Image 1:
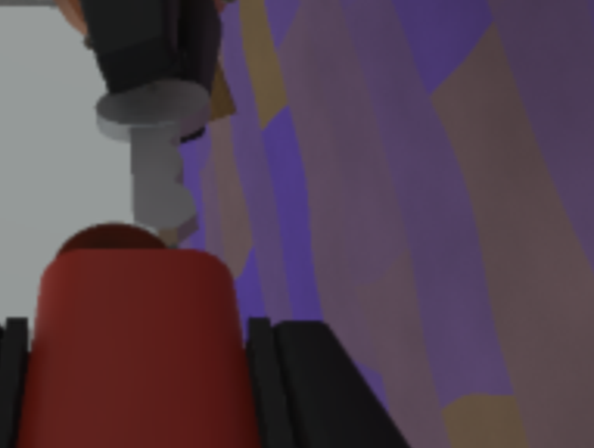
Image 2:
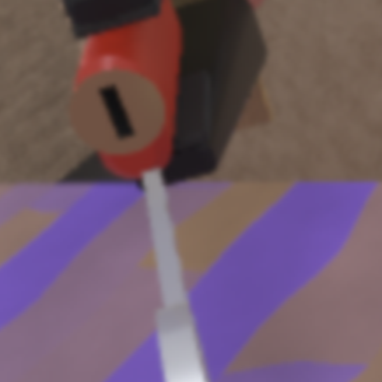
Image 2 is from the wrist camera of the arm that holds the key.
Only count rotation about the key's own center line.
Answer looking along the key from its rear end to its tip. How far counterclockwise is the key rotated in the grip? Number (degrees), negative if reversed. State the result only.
14

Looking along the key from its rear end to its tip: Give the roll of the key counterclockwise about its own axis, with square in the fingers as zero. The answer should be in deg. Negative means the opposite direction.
14

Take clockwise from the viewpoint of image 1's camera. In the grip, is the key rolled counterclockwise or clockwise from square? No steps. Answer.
Clockwise
